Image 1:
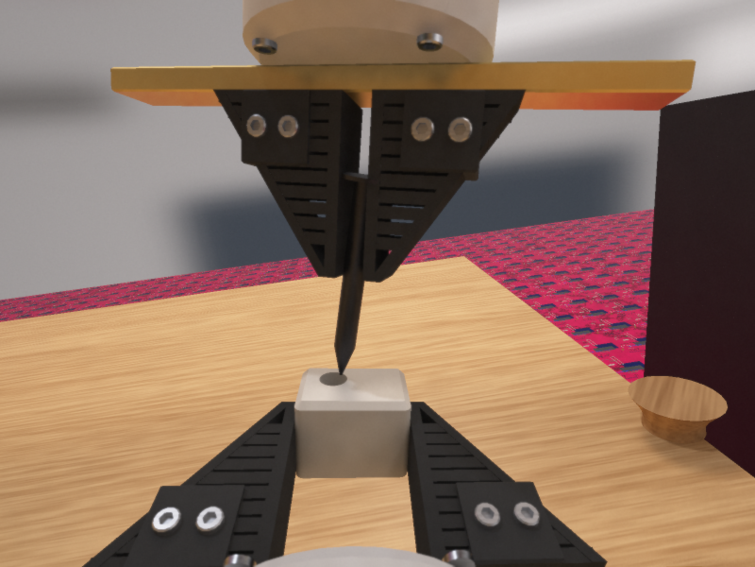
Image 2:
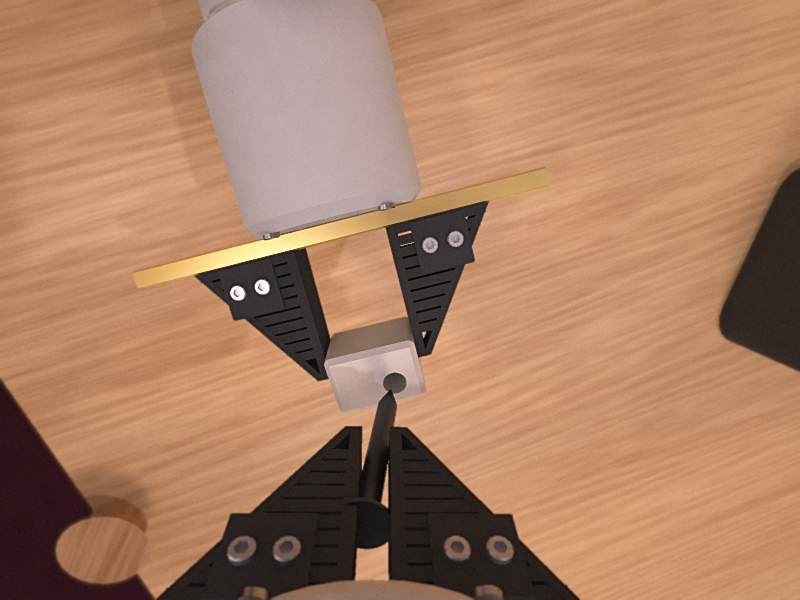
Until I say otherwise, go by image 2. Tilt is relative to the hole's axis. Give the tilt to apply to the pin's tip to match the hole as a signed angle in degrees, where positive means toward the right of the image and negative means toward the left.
-7°
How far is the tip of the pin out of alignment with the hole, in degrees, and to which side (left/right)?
7 degrees, right
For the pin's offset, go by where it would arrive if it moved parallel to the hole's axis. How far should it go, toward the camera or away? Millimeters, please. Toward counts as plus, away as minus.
+2.6 mm
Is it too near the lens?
No
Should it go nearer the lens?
Yes
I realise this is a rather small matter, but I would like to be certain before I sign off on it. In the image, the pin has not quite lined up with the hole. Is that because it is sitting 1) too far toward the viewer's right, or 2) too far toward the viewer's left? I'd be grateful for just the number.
2
